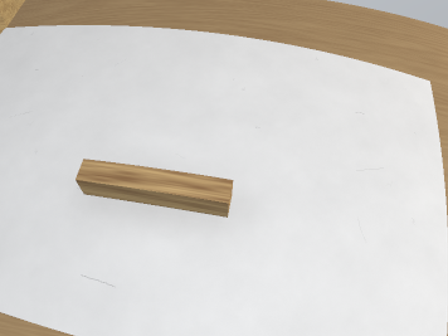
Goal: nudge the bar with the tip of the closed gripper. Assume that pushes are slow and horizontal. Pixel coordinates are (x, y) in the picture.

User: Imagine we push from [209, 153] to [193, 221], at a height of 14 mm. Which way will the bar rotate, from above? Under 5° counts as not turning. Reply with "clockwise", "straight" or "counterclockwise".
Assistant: clockwise
